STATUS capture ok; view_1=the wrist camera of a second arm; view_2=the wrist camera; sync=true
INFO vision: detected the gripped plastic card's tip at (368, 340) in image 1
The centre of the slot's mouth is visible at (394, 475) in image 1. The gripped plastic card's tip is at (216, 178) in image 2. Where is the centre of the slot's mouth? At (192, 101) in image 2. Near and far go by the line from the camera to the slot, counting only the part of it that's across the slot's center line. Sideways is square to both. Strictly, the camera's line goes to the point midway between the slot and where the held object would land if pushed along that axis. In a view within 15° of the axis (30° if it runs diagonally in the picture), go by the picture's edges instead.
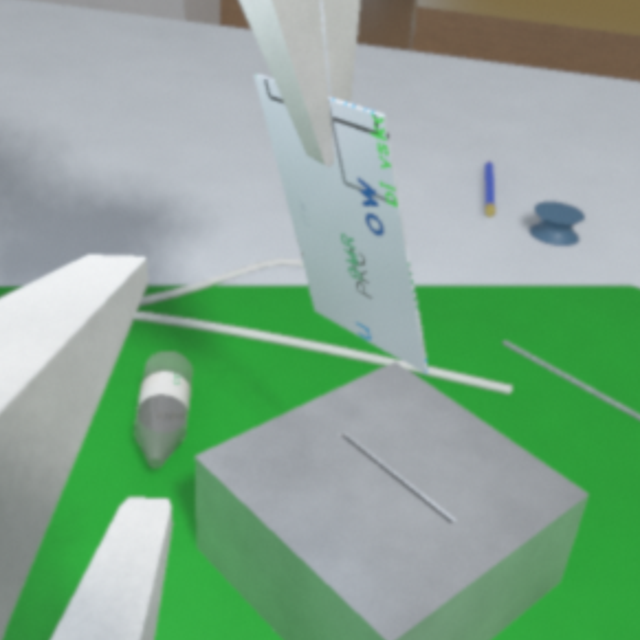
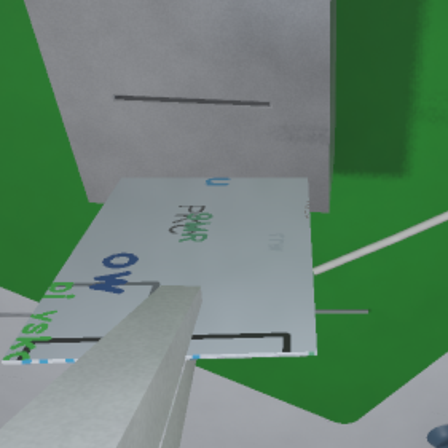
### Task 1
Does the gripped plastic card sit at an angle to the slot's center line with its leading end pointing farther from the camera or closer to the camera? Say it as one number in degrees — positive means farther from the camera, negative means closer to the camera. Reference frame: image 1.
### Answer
7
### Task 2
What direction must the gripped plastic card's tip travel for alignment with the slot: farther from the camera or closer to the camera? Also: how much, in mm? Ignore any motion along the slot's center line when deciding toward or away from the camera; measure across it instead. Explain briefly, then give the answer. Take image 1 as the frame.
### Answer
Image 1: leading end at (368, 340), slot at (394, 475)
Image 2: leading end at (216, 178), slot at (192, 101)
Let g be the gap along the axis, d the offset away from image 1's camera, and s the offset to the right in image 1
s ≈ -14.6 mm
In image 1 it looks 41.6 mm out along the axis: 0.74 g + 0.67 d + 0.02 s = 41.6
In image 2 it looks 14.7 mm across the axis (right is positive): 0.93 d - 0.36 s = 14.7
Solving: g = 47.4 mm, d = 10.2 mm
So: closer, 10.2 mm
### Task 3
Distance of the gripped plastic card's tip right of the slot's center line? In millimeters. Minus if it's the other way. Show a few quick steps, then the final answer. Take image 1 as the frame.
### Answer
Leading end at (368, 340), slot at (394, 475)
Gap along the axis ≈ 47.5 mm
Pushed straight in, it lands at (355, 450)
Its miss has a component of 41.6 px left
Scale that way ≈ 2.85 px/mm
Offset = 41.6 / 2.85 = 14.6 mm
So: -14.6
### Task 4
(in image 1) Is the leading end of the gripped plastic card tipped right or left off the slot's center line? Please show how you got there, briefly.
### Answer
Leading end at (368, 340)
50 mm back along its center line: (340, 209)
If it were straight, that would be at (384, 200)
The difference has a component of 42.2 px left
At about 3.42 px/mm, that's 42.2 / 3.42 = 12.3 mm
Its tail end leans asin(12.3 / 50) = 14° that way, so its leading end points right
So: right
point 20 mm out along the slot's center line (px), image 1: (401, 430)
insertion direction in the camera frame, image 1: [-0.10, 0.83, 0.55]
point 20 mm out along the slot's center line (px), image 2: (179, 132)
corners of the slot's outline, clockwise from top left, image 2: (115, 96), (268, 102), (268, 107), (116, 100)
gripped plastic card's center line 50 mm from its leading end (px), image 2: (192, 260)
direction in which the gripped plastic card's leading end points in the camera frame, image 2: [-0.09, -0.47, 0.88]
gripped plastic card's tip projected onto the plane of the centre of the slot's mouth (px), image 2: (241, 98)
